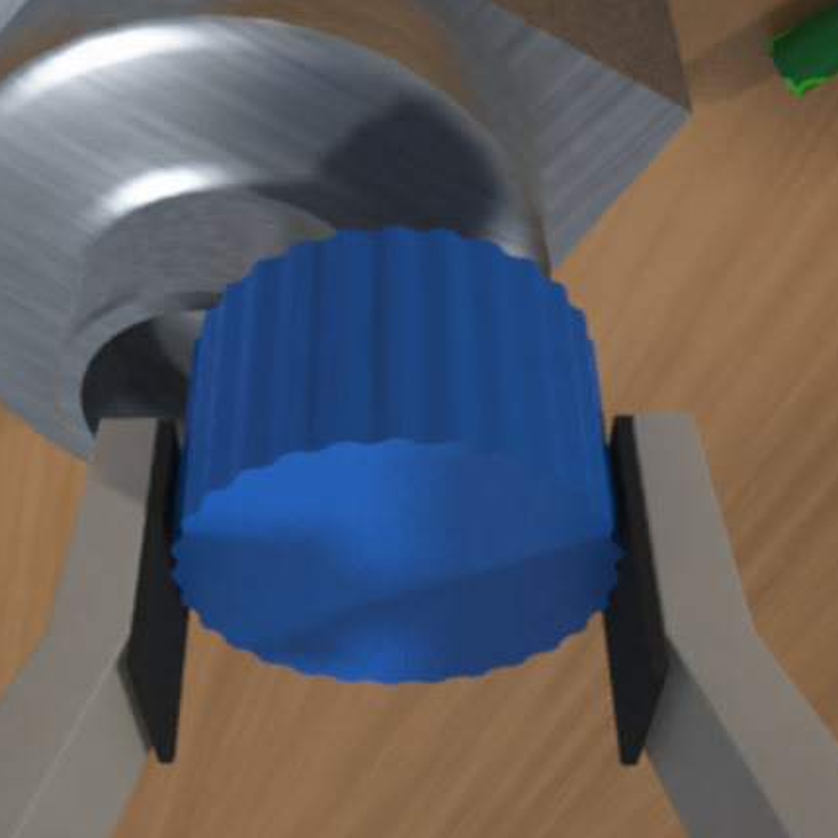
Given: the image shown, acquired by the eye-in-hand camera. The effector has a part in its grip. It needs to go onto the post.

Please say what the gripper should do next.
Swing the part's rear end 3° left and 5° closer to the camera, pivoting on its leading end. Shift the part 20.1 mm left and 11.9 mm farther from the camera. Then push it straight on.
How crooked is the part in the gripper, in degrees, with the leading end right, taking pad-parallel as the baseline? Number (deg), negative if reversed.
0
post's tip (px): x=216, y=414
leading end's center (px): x=391, y=374
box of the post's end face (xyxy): [57, 292, 375, 517]
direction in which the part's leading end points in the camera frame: [0.03, -0.79, 0.61]
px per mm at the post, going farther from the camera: 5.7
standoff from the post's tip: 2.3 mm
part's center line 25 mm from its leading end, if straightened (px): x=385, y=544
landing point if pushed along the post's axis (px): x=392, y=361
